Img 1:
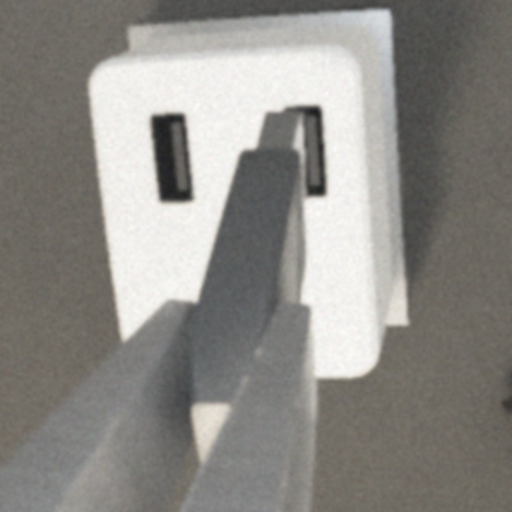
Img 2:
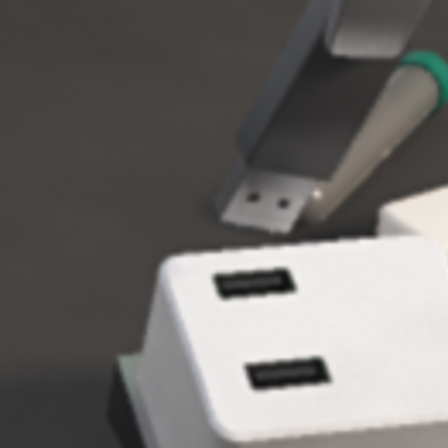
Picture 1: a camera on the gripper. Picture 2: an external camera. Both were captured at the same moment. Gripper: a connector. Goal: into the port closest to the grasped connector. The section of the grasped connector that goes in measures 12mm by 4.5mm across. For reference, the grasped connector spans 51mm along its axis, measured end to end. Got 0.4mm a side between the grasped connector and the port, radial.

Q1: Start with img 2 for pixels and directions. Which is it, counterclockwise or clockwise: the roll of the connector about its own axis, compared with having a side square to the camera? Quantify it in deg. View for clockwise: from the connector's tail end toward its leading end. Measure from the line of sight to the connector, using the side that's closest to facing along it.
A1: Counterclockwise, 32°

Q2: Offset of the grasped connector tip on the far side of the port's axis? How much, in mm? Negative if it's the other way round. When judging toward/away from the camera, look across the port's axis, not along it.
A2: -1.1

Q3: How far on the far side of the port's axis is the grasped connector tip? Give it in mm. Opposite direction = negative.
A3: -1.1

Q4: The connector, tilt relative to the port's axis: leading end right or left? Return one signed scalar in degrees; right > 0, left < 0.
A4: -14

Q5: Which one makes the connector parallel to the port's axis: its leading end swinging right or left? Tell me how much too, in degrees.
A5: Right, 14°

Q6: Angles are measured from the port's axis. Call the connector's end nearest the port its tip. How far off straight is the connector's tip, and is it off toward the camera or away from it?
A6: 9°, toward the camera

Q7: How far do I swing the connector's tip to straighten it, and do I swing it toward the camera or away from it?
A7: 9°, away from the camera

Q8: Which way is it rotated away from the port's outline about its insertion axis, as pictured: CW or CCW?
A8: CW

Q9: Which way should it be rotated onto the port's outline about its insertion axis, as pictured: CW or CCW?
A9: CCW

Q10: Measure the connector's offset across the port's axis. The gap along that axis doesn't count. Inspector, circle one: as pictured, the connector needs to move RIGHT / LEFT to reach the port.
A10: Right

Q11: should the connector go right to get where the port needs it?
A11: yes
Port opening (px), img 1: x=305, y=152
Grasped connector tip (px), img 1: x=285, y=153
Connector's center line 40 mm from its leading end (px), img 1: x=240, y=367
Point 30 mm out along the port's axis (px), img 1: x=261, y=213
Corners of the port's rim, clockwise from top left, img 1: x=282, y=107, x=321, y=105, x=327, y=196, x=290, y=198
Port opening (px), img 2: x=254, y=283
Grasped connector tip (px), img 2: x=250, y=217
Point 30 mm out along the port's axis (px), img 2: x=286, y=147
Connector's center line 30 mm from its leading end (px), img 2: x=332, y=73
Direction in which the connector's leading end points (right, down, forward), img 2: [-0.40, 0.79, 0.46]
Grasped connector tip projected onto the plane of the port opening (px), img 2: x=234, y=284
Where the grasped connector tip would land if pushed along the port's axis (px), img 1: x=305, y=129
